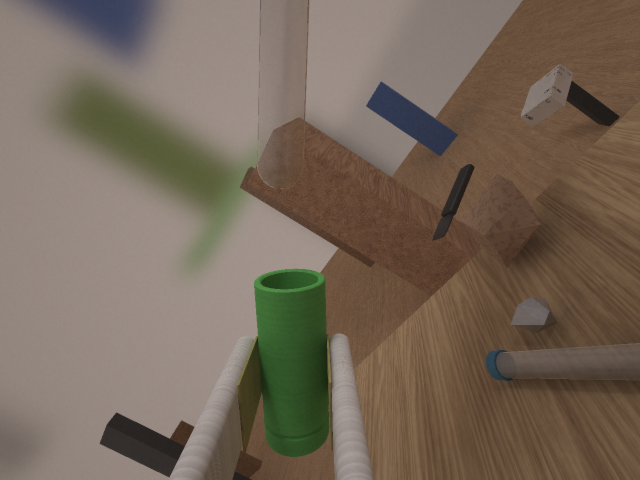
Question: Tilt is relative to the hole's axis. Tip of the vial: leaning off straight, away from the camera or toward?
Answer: Toward
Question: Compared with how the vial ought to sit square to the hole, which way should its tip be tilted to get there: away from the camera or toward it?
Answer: Away from the camera
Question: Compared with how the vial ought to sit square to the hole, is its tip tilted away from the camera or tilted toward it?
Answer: Toward it
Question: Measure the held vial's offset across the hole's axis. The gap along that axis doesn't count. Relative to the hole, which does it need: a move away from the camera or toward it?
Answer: toward
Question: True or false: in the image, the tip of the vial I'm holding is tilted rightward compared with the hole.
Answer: False
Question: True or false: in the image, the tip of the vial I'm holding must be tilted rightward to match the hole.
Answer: True
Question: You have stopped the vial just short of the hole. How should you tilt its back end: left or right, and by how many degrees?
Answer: Left, 4.7°
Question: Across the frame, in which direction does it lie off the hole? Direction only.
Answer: left
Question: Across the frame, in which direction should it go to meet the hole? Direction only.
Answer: right
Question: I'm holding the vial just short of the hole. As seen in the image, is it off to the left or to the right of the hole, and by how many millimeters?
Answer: To the left, 1.8 mm
